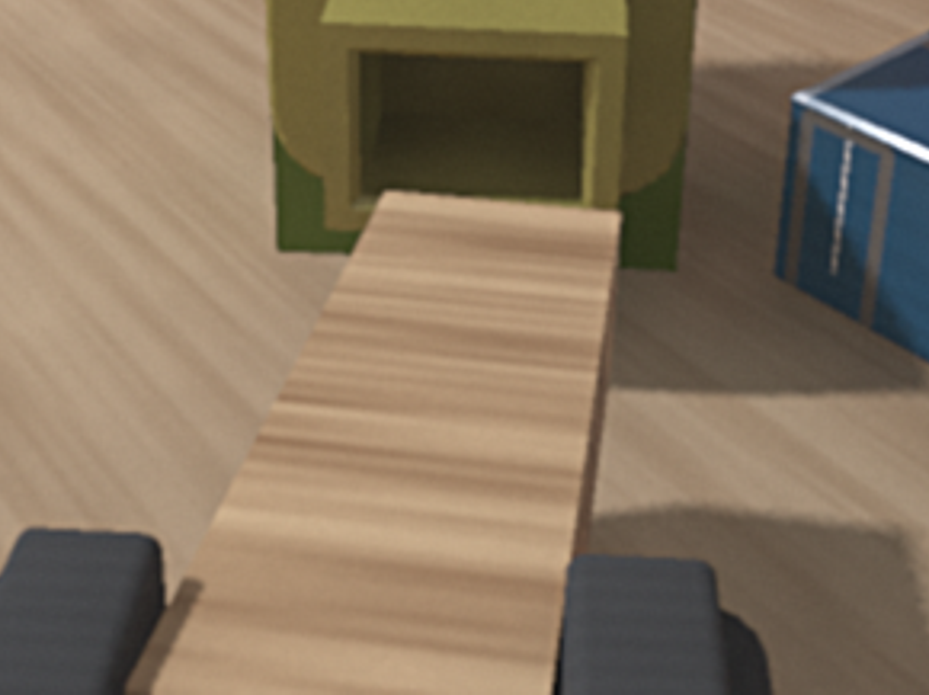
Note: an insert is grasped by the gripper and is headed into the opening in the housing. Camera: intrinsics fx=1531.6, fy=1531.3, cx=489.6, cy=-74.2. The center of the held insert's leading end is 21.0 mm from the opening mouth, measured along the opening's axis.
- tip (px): [498, 278]
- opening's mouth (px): [471, 135]
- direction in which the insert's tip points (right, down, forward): [0.14, -0.23, 0.96]
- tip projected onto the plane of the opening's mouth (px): [508, 166]

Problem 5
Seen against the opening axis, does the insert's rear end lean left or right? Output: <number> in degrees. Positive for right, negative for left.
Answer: -6

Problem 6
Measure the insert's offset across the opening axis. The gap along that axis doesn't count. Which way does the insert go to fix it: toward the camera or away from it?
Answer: Toward the camera, 3.3 mm.

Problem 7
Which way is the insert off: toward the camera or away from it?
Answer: Away from the camera, 3.3 mm.

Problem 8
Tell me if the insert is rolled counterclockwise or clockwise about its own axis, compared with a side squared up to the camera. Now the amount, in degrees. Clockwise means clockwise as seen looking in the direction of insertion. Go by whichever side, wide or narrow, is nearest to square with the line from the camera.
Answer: 13 degrees counterclockwise

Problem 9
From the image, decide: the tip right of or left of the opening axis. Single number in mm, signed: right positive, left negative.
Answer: 4.4

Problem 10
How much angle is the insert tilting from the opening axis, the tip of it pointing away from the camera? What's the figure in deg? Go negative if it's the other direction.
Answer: 8

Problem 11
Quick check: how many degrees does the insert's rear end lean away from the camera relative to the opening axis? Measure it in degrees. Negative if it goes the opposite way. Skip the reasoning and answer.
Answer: -8
